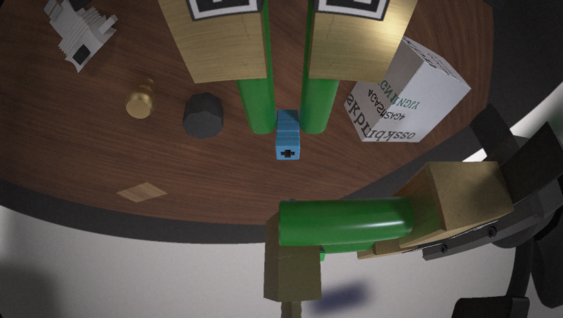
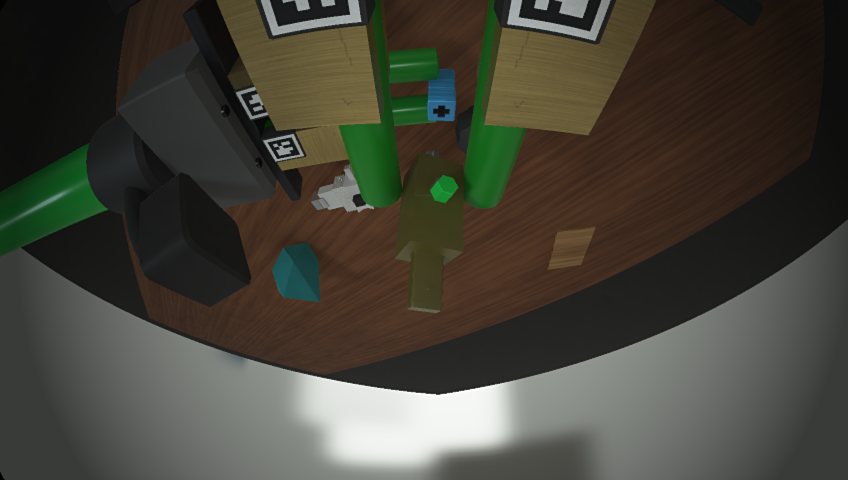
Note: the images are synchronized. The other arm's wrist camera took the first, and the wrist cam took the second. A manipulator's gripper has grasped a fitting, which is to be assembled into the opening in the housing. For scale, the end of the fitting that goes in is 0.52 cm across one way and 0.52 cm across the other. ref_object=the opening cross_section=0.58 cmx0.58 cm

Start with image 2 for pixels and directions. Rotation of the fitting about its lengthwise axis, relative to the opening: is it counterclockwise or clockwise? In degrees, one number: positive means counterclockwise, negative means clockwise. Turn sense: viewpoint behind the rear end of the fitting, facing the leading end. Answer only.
-23
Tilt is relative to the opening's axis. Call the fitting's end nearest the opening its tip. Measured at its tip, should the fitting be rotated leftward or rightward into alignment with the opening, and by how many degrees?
Leftward, 2°
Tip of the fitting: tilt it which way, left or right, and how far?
2° to the left
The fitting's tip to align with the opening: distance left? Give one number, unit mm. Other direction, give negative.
-2.6
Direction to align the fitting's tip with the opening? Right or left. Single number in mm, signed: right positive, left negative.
2.6
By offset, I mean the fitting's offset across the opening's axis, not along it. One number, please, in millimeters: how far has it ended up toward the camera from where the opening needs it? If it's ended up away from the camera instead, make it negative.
+1.1 mm
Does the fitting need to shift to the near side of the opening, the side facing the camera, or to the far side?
far
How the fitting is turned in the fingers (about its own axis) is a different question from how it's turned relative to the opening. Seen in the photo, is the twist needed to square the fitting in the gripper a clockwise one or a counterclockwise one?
It's a counterclockwise twist.
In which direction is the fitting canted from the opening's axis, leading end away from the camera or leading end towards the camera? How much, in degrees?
0°
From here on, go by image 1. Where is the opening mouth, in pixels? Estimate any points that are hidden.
[287, 153]
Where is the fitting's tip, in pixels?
[290, 200]
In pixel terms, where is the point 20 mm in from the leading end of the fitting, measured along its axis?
[290, 252]
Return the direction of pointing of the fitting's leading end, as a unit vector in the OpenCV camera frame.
[0.00, -0.83, 0.56]
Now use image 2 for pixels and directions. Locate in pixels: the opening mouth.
[441, 111]
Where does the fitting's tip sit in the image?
[433, 154]
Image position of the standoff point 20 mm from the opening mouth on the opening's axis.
[441, 149]
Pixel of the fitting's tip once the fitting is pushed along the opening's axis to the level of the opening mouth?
[434, 109]
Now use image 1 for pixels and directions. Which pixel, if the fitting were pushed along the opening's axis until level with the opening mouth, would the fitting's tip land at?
[290, 150]
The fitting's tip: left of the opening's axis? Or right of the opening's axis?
Right
